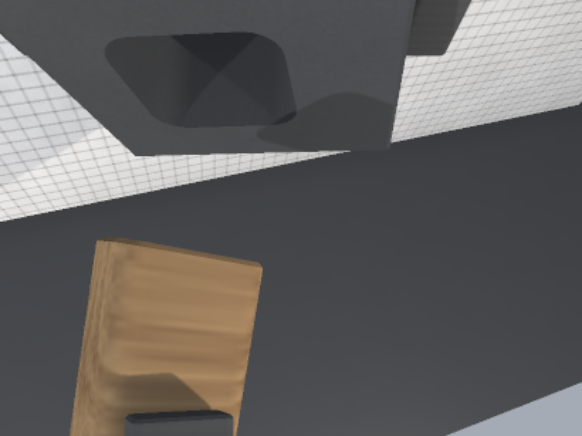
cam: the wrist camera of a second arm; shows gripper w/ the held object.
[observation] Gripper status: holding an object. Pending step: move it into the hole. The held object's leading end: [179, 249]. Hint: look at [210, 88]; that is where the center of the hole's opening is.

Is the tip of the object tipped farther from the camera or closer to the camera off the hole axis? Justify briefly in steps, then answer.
If it were straight, the object would be seen about 78° from end-on
It's seen about 89° from end-on
Its rear end leans 89 - 78 = 11° farther from the camera, so its tip points closer to the camera
So: closer
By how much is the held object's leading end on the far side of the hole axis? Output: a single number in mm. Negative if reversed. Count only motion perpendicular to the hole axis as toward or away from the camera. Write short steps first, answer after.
Tip at [179, 249], hole at [210, 88]
Gap along the axis ≈ 26.2 mm
Pushed straight in, it lands at [184, 100]
Its miss has a component of 16.3 px farther from the camera
Scale that way ≈ 3.07 px/mm
Offset = 16.3 / 3.07 = 5.3 mm
So: +5.3
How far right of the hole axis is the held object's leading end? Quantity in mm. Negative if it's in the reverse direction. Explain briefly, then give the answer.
Tip at [179, 249], hole at [210, 88]
Gap along the axis ≈ 26.2 mm
Pushed straight in, it lands at [184, 100]
Its miss has a component of 26.3 px left
Scale that way ≈ 6.14 px/mm
Offset = 26.3 / 6.14 = 4.3 mm
So: -4.3
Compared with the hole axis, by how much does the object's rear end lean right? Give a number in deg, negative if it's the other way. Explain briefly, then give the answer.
Tip at [179, 249]
20 mm back along its center line: [161, 365]
If it were straight, that would be at [175, 369]
The difference has a component of 14.4 px left
At about 6.21 px/mm, that's 14.4 / 6.21 = 2.3 mm
Its rear end leans asin(2.3 / 20) = 7° that way, so its tip points right
So: -7
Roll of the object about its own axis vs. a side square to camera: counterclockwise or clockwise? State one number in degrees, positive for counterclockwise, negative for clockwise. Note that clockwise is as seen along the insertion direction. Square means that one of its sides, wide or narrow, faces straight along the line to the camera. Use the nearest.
-16
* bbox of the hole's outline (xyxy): [88, 30, 300, 128]
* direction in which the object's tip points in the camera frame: [0.17, -0.98, -0.06]
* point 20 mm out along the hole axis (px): [207, 206]
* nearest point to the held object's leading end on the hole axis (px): [206, 244]
